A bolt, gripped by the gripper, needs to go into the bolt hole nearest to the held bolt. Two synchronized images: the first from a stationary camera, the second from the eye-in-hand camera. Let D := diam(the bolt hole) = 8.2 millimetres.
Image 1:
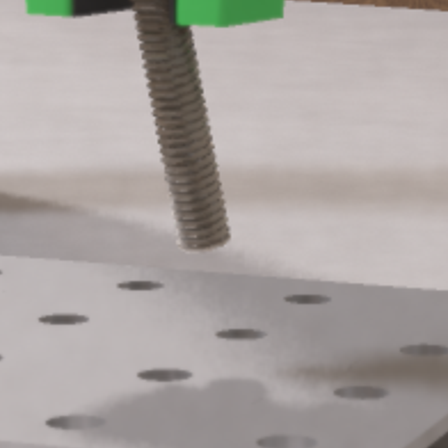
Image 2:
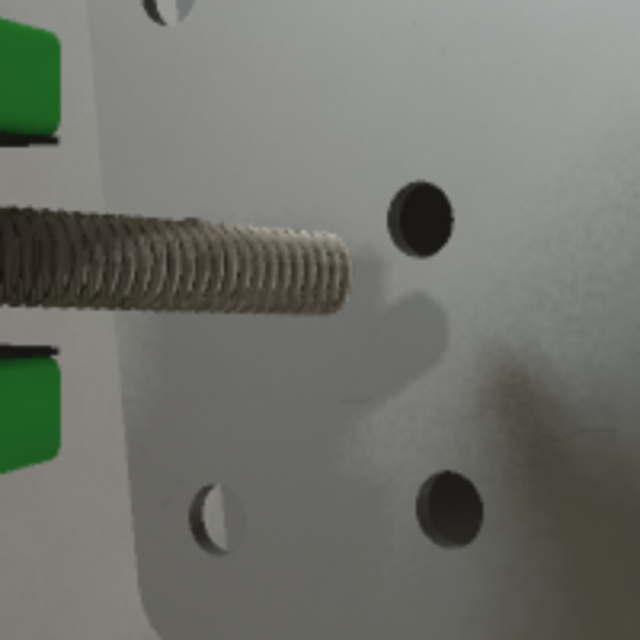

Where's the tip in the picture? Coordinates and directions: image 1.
(205, 242)

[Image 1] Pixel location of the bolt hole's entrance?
(164, 375)

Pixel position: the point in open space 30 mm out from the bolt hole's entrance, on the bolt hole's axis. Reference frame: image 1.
(165, 173)

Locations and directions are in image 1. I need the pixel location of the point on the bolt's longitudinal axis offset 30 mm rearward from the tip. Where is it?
(167, 49)

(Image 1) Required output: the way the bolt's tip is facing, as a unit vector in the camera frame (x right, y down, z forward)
[0.13, 0.91, 0.39]

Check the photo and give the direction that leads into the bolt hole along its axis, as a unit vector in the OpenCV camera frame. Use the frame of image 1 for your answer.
[-0.03, 0.99, 0.17]

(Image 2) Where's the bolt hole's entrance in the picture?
(420, 219)

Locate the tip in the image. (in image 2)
(329, 274)

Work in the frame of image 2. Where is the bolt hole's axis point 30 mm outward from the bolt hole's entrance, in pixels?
(244, 214)

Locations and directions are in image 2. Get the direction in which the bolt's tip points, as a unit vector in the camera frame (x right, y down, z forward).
[0.68, 0.06, 0.73]

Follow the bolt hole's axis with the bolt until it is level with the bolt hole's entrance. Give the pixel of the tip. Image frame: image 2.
(437, 271)

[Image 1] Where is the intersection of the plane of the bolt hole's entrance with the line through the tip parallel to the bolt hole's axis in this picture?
(204, 376)

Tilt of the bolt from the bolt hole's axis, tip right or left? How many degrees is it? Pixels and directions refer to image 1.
Right, 10°

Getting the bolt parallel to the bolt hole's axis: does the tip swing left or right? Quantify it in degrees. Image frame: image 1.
Left, 10°

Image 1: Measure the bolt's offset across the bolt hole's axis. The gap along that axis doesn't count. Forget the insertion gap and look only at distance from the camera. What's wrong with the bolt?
Too close to the camera.

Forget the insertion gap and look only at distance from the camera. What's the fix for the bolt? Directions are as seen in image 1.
Move it away from the camera.

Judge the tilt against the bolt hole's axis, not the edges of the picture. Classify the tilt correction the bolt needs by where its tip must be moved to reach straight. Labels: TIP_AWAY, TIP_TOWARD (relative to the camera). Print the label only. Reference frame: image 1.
TIP_TOWARD

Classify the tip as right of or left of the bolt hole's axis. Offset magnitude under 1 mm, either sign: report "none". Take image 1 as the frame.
Right

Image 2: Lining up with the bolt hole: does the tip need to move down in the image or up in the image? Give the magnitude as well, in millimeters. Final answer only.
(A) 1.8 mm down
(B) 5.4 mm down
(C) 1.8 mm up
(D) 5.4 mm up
D

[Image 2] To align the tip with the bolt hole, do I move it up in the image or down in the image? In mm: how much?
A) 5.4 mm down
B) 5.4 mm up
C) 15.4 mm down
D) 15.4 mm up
B
